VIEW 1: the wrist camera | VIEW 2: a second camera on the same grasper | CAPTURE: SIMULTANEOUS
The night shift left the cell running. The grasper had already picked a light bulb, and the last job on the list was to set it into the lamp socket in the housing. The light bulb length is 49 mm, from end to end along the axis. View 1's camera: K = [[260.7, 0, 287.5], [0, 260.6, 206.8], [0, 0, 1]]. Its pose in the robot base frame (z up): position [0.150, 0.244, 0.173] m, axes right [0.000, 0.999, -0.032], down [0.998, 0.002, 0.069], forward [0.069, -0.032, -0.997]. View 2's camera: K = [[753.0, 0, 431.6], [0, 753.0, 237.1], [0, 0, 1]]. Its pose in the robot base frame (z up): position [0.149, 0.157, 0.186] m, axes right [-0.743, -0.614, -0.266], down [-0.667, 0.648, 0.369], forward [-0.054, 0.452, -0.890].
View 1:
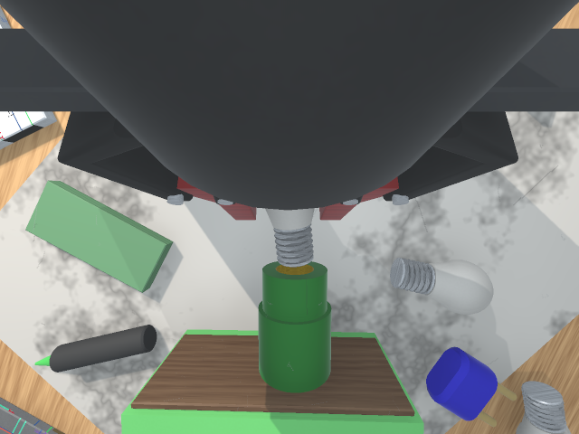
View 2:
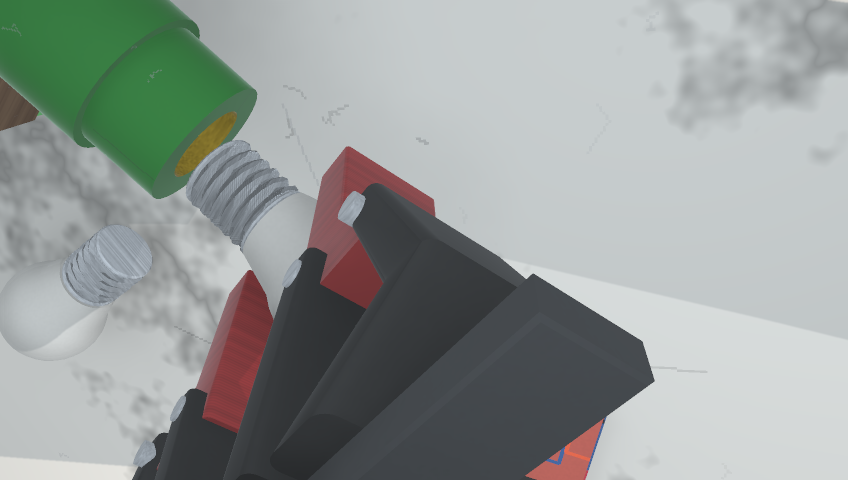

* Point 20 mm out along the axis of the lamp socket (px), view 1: (294, 226)
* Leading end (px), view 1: (295, 258)
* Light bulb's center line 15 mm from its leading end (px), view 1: (292, 227)
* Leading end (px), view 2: (216, 169)
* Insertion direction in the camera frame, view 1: [0.00, 1.00, 0.07]
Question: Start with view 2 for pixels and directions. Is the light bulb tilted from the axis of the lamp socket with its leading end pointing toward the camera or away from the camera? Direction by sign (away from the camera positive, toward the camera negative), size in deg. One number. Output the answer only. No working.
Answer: +12
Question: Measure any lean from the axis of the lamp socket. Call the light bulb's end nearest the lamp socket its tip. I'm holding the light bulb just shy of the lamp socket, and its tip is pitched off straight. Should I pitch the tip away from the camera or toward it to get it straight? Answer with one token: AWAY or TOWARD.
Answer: TOWARD
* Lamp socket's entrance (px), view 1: (294, 268)
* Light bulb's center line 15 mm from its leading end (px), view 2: (268, 218)
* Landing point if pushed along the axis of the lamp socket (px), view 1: (295, 271)
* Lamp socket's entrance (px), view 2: (206, 144)
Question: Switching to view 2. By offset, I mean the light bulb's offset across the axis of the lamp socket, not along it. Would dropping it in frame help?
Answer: No
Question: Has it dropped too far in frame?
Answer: Yes
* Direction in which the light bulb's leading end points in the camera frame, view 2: [-0.73, -0.66, 0.16]
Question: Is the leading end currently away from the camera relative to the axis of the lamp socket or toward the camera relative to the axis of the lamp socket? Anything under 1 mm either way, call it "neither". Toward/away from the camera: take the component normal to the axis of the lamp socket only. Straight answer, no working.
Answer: Toward
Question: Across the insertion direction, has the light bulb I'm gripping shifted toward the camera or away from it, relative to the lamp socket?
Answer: It has shifted toward the camera.
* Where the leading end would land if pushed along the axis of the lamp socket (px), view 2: (195, 150)
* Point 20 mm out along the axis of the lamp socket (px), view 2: (279, 209)
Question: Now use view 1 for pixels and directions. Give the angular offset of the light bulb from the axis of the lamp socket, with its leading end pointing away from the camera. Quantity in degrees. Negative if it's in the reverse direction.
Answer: +11
